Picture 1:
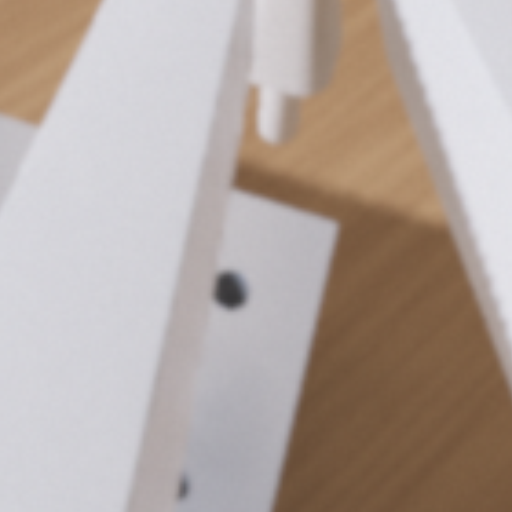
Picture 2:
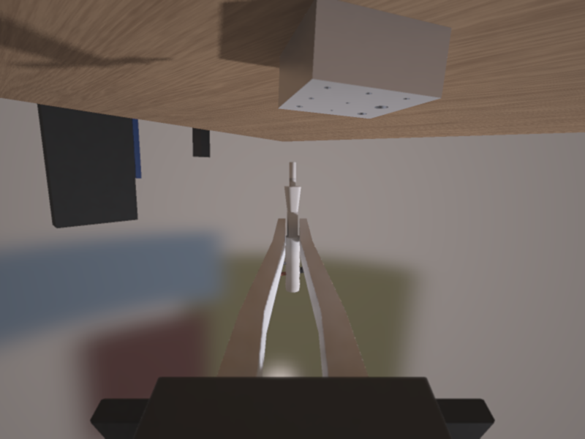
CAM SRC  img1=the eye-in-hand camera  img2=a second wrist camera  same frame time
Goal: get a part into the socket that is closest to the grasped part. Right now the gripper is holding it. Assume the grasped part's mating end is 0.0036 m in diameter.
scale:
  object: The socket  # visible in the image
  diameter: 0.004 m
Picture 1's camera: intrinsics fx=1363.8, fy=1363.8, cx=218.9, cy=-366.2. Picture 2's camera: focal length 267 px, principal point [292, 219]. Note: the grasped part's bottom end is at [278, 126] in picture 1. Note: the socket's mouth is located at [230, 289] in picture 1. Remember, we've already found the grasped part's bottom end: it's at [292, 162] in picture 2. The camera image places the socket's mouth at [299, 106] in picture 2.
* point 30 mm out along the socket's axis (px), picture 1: [256, 144]
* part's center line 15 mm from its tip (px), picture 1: [288, 34]
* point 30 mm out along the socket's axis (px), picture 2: [296, 164]
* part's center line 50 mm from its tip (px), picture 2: [292, 248]
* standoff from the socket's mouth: 28.9 mm
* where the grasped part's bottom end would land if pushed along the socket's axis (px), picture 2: [295, 107]
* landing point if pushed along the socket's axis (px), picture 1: [251, 266]
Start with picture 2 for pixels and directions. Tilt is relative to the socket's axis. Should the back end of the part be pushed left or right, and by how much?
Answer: Left, 2.7°
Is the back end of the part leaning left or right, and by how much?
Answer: Right, 2.7°
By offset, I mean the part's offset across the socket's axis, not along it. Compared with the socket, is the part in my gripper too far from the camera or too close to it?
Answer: It's too far from the camera.
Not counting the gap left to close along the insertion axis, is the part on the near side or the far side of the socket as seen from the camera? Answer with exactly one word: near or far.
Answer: far
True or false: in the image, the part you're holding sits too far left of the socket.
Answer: True
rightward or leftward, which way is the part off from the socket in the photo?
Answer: leftward
